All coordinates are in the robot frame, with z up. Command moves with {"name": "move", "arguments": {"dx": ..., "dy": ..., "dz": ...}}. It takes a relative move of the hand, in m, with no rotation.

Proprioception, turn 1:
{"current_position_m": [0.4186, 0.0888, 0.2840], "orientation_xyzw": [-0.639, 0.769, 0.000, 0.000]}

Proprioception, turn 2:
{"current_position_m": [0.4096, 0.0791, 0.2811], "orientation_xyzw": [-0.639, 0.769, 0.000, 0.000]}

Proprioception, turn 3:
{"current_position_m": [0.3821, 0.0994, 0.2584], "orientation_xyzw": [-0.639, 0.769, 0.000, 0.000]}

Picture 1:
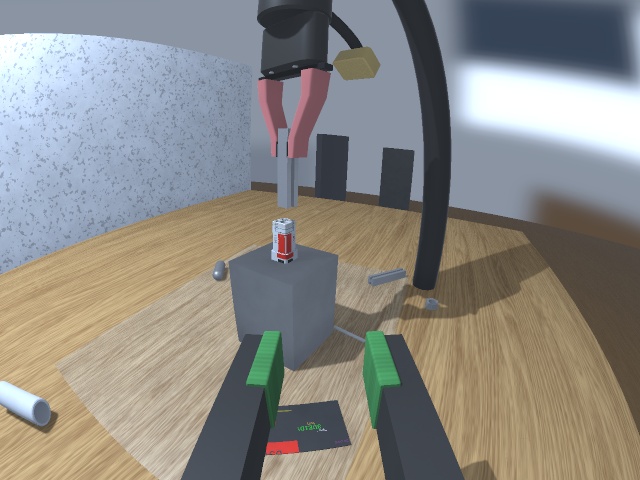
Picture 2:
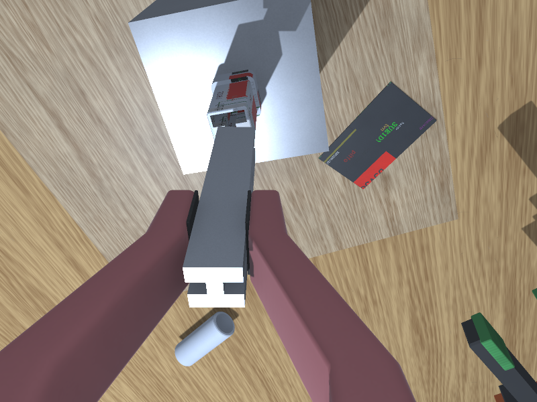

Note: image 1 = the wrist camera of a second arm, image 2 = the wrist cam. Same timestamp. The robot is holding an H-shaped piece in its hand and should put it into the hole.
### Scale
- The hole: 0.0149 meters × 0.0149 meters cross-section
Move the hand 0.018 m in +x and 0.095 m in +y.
{"name": "move", "arguments": {"dx": 0.0180, "dy": 0.0950, "dz": 0.0000}}

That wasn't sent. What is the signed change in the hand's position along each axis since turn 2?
[-0.0275, 0.0203, -0.0227]

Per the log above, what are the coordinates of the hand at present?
[0.3821, 0.0994, 0.2584]

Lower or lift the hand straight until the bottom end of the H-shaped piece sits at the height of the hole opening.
{"name": "move", "arguments": {"dx": 0.0000, "dy": 0.0000, "dz": -0.0158}}
